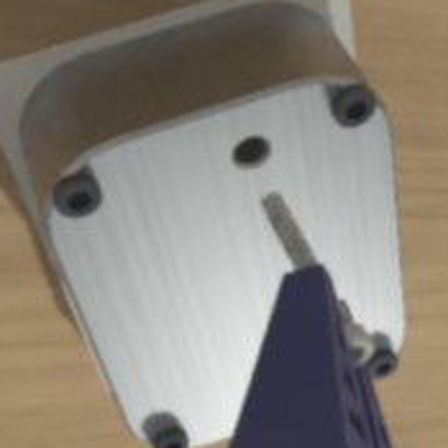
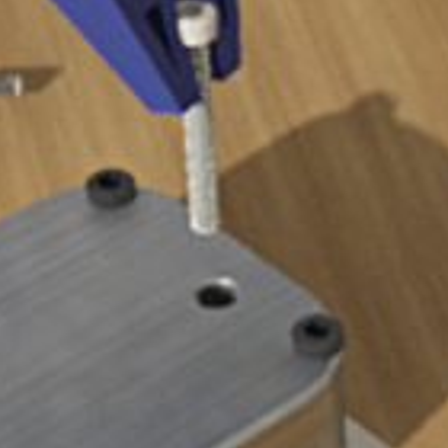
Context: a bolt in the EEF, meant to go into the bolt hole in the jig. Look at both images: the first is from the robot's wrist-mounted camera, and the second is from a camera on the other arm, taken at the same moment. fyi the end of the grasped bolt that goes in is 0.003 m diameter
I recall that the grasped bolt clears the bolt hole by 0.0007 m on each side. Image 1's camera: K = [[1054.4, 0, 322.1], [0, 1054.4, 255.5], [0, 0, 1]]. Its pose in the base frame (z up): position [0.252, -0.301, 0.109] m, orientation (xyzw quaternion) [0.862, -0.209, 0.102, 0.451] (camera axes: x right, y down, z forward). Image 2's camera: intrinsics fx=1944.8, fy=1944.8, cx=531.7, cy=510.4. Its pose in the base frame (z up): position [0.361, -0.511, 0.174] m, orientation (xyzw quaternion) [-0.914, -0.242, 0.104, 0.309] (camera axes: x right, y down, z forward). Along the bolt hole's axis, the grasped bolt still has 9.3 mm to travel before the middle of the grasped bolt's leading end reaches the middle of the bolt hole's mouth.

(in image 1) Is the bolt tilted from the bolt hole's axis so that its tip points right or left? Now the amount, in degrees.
1 degree left

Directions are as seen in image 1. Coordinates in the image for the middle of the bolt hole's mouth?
[251, 152]

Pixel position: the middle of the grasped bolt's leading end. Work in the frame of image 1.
[271, 200]

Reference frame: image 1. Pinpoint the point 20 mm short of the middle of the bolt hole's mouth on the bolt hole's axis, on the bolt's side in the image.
[306, 257]

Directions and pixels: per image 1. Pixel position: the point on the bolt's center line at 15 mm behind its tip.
[315, 282]

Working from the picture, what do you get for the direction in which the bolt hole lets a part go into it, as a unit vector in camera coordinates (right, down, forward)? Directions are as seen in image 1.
[-0.35, -0.66, 0.67]

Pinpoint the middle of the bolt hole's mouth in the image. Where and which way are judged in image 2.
[216, 293]

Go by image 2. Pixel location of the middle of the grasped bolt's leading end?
[205, 225]

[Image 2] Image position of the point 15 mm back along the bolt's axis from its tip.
[197, 107]

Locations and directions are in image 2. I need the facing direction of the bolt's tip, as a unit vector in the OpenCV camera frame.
[-0.07, 0.69, 0.72]

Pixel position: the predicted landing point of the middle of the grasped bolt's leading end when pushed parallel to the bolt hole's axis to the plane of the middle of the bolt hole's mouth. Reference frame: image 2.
[211, 291]

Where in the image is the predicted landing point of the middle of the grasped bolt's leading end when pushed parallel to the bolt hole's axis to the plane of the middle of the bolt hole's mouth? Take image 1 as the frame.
[247, 155]
